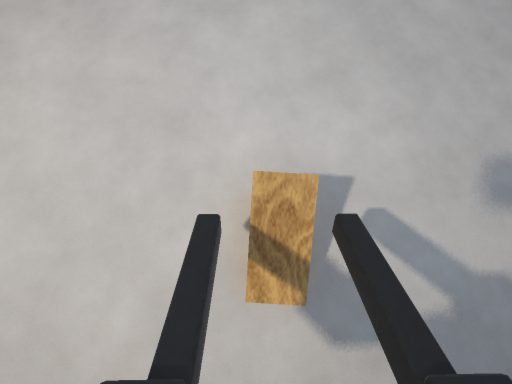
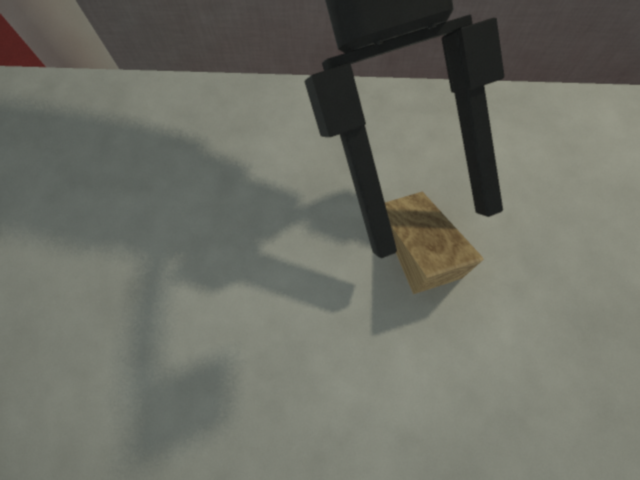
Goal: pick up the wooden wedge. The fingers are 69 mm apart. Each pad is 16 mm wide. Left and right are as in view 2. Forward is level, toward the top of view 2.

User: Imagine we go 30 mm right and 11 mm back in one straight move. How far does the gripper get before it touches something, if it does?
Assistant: About 15 mm
